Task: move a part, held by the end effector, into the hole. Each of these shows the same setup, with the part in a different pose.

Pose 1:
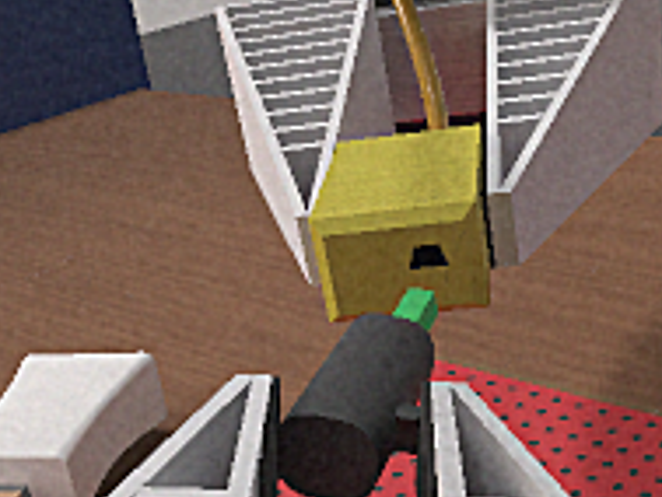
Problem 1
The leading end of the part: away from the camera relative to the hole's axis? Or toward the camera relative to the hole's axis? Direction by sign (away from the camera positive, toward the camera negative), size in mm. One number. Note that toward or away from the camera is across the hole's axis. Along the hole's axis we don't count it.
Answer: 0.0

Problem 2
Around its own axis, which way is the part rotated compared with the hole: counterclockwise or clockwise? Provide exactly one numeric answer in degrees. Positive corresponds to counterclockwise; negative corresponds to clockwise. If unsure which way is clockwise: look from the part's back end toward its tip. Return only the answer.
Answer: -12

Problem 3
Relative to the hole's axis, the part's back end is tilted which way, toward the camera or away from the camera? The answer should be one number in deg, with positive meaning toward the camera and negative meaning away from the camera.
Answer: 2
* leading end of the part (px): (421, 299)
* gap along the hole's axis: 11.7 mm

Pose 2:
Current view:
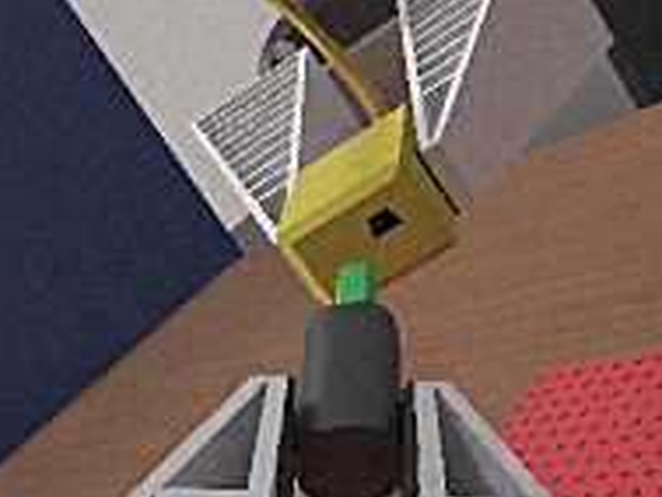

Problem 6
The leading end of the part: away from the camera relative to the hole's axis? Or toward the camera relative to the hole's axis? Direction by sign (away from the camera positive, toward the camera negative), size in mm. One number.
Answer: -2.6

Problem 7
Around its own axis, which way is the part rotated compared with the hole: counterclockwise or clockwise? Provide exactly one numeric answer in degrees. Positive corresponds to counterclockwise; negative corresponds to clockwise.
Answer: -26

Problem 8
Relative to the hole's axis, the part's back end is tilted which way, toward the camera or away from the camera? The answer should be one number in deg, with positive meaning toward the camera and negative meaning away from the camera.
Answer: -5
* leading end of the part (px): (355, 273)
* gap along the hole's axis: 25.5 mm

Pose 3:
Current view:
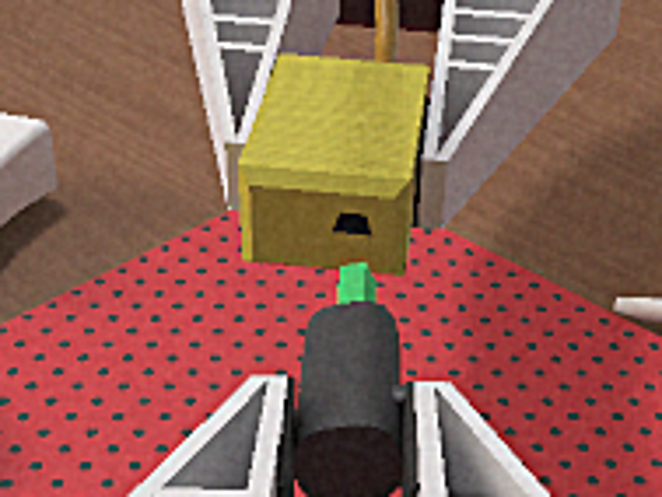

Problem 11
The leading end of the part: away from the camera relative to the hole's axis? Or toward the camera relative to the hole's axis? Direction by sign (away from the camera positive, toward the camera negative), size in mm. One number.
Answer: -0.7

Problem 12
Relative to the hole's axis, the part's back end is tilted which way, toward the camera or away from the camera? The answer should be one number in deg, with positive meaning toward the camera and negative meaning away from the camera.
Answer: 11
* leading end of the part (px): (355, 273)
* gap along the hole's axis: 10.2 mm

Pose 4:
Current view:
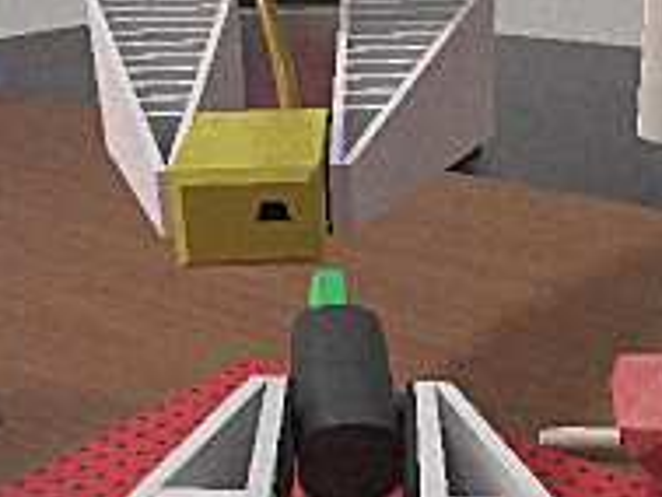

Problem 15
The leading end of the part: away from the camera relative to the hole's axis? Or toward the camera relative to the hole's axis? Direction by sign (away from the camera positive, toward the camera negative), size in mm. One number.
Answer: -4.5

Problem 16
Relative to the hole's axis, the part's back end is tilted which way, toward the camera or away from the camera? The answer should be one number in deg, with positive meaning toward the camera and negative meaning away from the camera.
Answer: -2
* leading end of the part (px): (329, 279)
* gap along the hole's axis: 29.6 mm

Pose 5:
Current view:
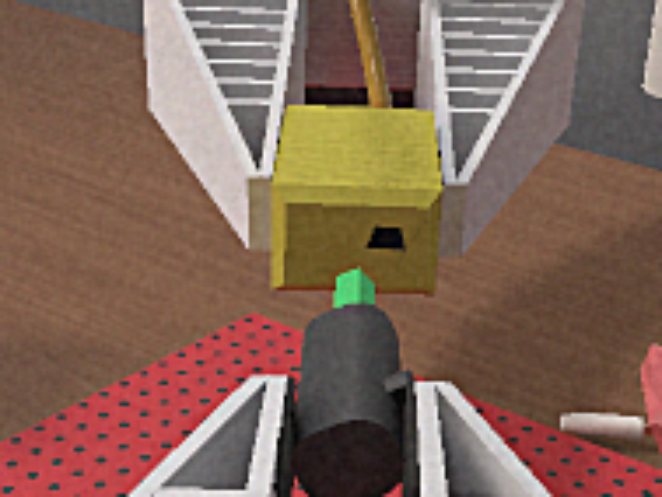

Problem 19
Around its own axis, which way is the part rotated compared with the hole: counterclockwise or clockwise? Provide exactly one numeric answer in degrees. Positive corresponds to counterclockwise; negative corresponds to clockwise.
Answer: 26

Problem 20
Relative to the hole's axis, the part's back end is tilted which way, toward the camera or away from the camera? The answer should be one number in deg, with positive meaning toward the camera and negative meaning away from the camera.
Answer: 1
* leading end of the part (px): (352, 280)
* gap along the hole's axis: 11.3 mm

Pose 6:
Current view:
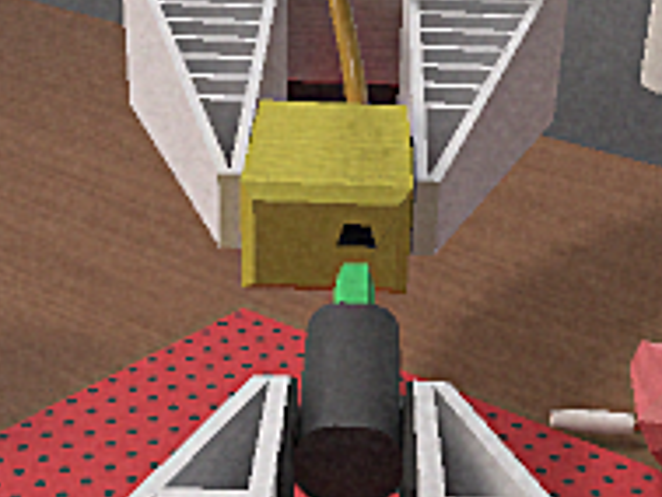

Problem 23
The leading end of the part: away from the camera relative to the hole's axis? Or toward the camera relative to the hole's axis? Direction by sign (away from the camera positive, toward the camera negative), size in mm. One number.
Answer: 0.0

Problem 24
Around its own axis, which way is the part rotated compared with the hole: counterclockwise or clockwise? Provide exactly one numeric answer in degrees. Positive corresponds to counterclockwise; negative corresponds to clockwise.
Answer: 0

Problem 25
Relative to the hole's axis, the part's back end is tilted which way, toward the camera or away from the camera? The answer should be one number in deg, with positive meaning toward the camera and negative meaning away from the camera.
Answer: 0
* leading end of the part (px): (355, 273)
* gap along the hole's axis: 9.8 mm

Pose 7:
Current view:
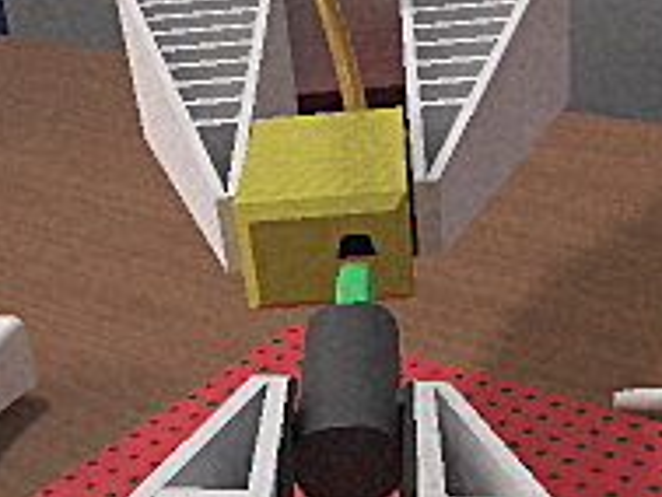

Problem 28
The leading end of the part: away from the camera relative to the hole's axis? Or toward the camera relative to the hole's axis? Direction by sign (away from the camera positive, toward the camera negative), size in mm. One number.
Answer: -0.1

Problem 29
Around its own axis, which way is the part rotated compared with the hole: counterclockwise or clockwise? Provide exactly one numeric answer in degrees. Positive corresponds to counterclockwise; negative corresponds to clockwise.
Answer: 0

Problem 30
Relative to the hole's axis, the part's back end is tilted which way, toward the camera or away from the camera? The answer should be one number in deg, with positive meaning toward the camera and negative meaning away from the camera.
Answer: 0
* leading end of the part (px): (355, 273)
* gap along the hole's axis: 7.4 mm

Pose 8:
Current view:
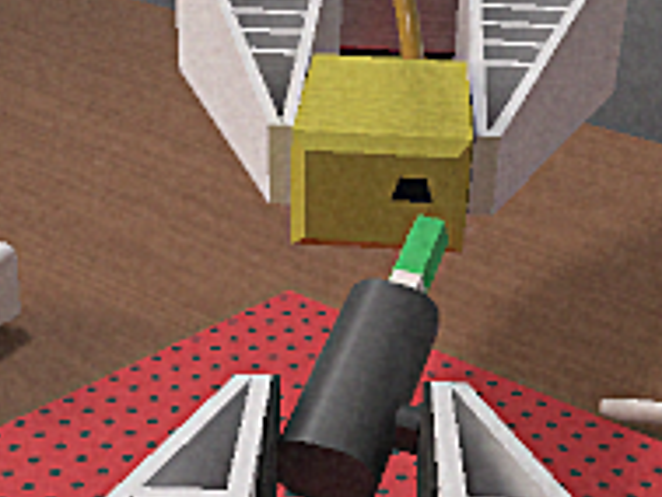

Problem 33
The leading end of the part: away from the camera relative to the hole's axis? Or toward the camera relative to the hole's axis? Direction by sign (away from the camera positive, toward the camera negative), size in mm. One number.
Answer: 0.3

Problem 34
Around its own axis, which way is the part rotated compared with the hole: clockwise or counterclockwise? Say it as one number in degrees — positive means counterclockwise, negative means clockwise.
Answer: -2

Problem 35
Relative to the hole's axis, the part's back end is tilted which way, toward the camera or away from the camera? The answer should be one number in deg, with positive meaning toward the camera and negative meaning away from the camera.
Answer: -14
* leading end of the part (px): (430, 226)
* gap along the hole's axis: 9.0 mm
